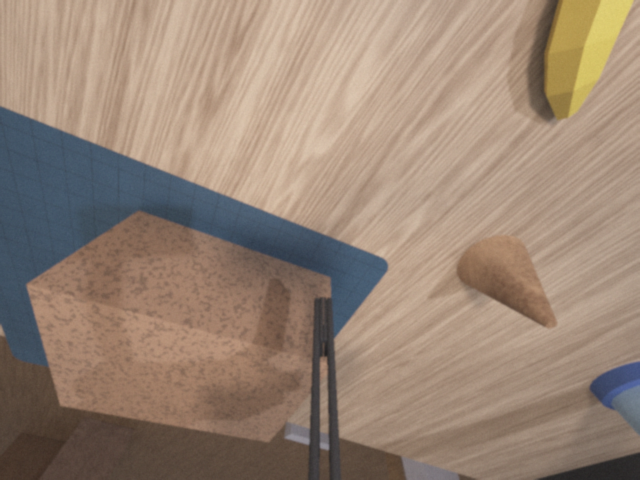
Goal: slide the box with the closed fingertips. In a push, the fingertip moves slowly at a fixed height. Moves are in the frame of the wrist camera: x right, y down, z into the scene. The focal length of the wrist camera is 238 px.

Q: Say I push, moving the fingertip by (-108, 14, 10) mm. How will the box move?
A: It slides, and turns counterclockwise by about 15° (seen from above).

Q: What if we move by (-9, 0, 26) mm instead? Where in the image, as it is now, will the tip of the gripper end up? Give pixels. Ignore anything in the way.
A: (309, 295)

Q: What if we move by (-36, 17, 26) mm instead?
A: (271, 319)
